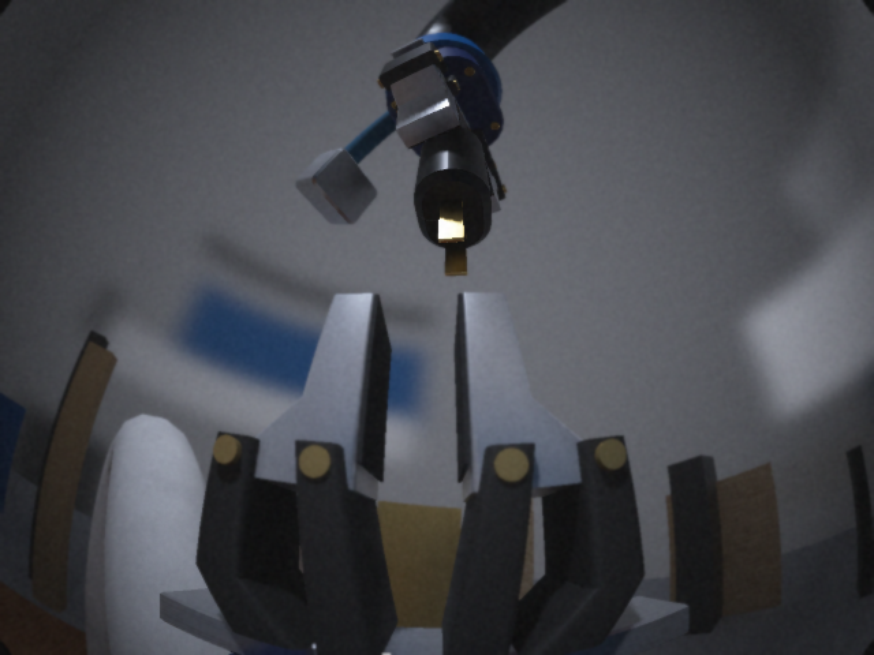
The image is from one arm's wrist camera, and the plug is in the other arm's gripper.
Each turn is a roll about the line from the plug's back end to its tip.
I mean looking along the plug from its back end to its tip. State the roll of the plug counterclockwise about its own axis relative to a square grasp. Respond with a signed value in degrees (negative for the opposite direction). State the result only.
18.5
